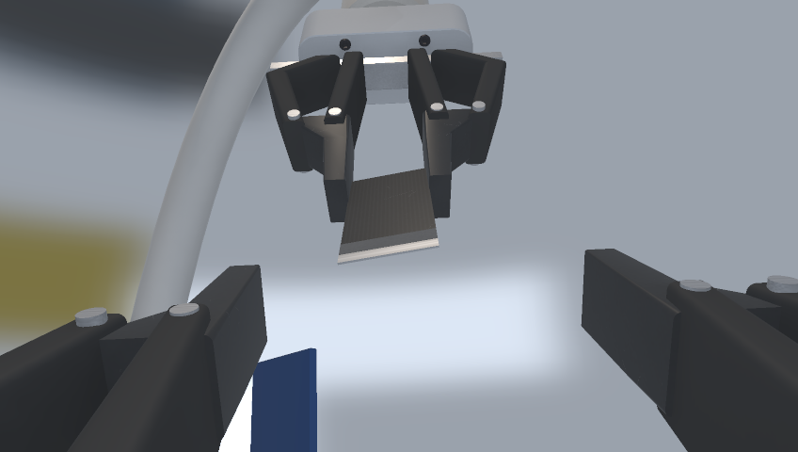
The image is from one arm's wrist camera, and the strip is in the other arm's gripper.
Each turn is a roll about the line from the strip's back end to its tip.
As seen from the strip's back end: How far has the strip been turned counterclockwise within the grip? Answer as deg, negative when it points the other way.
-9
